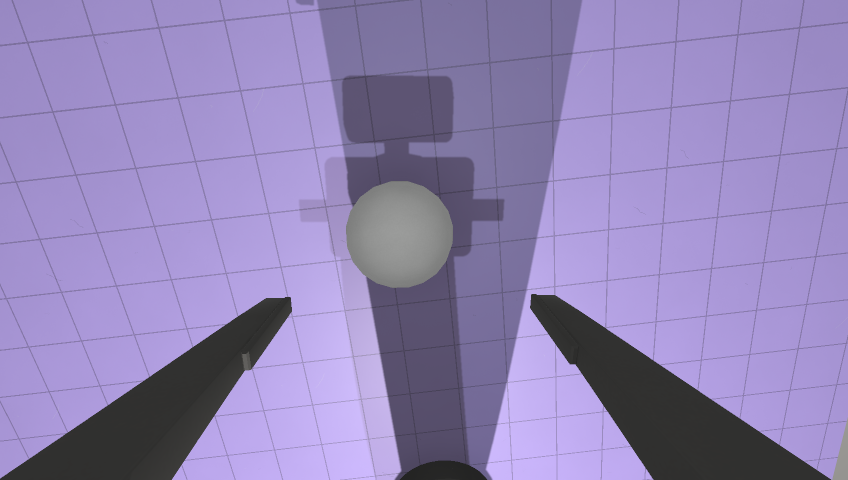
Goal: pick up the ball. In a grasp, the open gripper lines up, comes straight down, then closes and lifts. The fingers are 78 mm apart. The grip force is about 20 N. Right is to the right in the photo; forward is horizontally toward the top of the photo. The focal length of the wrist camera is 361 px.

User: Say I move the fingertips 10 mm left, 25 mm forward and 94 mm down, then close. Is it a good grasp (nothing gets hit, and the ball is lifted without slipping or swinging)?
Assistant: No.

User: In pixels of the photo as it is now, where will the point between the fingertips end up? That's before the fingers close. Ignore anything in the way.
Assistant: (393, 188)

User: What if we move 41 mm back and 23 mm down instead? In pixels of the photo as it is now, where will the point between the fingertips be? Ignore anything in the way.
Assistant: (413, 368)

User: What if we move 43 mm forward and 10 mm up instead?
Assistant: (411, 172)
